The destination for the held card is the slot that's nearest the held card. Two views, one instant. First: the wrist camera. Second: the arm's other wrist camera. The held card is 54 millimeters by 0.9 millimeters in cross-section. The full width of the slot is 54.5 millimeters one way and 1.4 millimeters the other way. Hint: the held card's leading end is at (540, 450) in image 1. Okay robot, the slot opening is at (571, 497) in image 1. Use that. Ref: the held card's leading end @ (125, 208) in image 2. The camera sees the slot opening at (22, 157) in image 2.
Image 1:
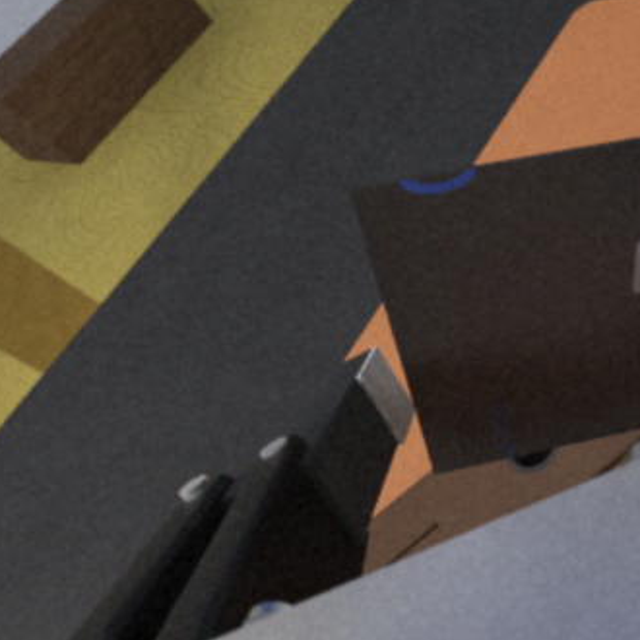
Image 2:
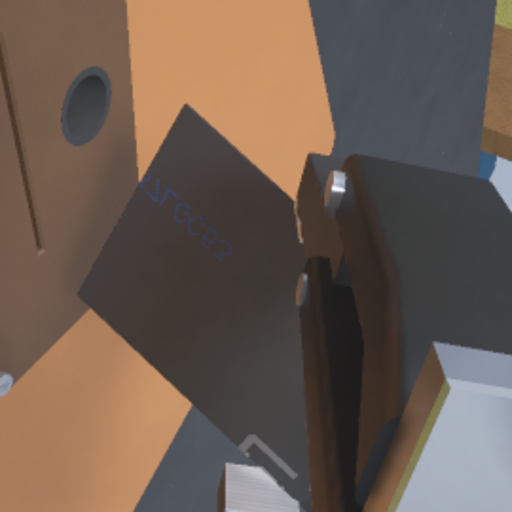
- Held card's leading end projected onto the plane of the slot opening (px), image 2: (28, 163)

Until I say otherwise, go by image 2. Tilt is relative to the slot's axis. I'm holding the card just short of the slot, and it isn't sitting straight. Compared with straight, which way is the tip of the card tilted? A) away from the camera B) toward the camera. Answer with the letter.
B

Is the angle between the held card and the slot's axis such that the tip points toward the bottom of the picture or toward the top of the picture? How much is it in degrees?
Up, 17.7°

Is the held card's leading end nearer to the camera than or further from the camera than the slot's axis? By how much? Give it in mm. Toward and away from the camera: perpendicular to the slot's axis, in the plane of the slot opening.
Further, 2.5 mm
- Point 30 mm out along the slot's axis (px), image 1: (529, 452)

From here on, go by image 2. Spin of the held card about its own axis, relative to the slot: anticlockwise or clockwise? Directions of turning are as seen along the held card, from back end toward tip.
Clockwise

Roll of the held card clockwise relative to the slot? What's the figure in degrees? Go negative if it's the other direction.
+18.7
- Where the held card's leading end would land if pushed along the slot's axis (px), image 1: (575, 489)
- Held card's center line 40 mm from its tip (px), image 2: (268, 340)
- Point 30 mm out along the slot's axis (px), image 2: (138, 209)
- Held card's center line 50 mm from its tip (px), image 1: (530, 313)

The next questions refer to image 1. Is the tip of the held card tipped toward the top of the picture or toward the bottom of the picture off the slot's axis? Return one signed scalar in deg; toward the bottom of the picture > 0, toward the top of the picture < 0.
+5.7

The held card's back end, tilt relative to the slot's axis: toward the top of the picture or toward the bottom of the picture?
Up
